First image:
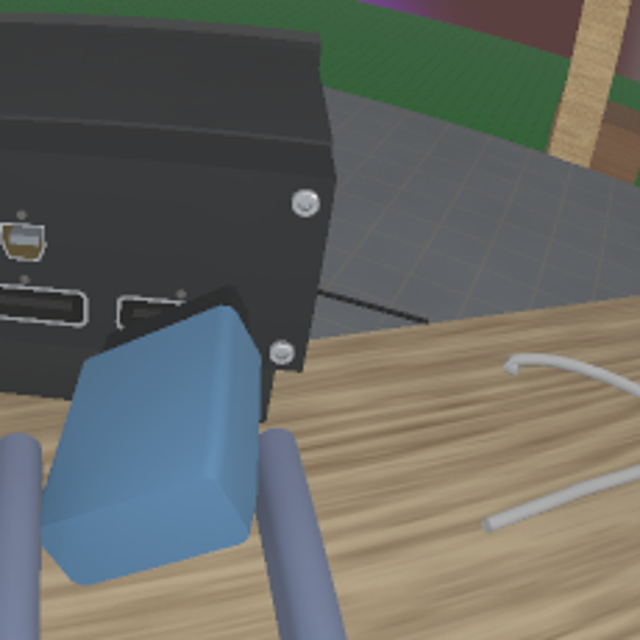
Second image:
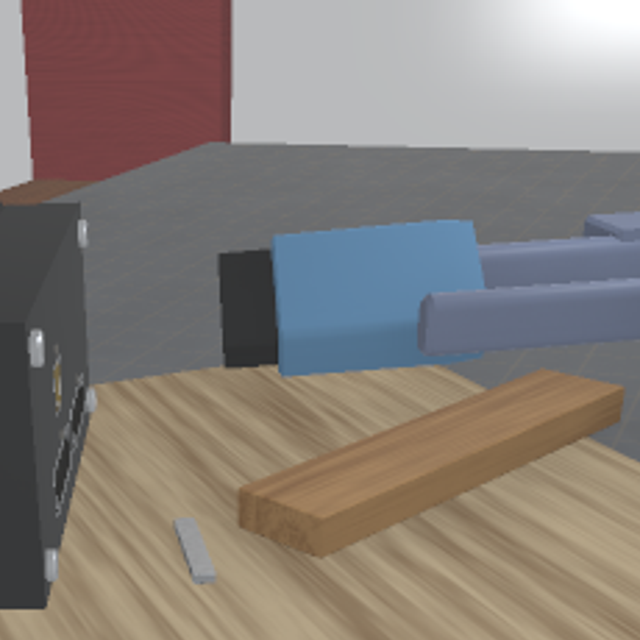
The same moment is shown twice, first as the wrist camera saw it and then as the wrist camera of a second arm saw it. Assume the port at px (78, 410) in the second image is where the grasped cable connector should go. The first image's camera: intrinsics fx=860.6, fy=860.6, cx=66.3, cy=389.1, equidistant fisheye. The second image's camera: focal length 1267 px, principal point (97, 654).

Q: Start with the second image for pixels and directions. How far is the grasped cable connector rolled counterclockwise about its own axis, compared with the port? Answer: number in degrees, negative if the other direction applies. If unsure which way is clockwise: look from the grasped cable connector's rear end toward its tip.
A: 32

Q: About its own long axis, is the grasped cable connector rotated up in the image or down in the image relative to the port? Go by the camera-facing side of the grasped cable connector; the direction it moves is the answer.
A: down

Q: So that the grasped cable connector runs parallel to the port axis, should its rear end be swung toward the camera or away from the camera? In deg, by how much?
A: away, 1 degree

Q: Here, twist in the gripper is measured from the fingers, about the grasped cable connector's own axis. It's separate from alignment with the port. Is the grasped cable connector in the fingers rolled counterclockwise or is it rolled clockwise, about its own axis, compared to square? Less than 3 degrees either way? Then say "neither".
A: counterclockwise

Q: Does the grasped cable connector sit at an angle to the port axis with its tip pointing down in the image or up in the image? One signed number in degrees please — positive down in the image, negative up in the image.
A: 3

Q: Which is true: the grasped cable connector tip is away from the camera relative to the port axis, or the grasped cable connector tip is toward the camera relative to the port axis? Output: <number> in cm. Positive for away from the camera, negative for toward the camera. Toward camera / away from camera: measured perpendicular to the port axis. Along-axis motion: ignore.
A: -0.46

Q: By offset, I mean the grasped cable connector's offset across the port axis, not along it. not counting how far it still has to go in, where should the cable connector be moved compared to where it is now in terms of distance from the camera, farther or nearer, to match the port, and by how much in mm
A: farther, 4.6 mm
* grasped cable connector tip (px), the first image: (176, 326)
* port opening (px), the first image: (179, 319)
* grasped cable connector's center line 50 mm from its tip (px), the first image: (140, 534)
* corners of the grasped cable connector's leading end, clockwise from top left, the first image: (103, 335), (232, 282), (252, 317), (124, 367)
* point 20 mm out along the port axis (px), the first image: (170, 377)
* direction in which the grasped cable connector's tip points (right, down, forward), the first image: [0.19, -0.59, 0.78]
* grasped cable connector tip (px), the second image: (220, 310)
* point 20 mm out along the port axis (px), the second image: (172, 408)
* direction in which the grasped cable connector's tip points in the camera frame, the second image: [-0.99, 0.05, 0.11]
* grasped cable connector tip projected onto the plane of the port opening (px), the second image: (73, 314)
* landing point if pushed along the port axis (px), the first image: (189, 240)
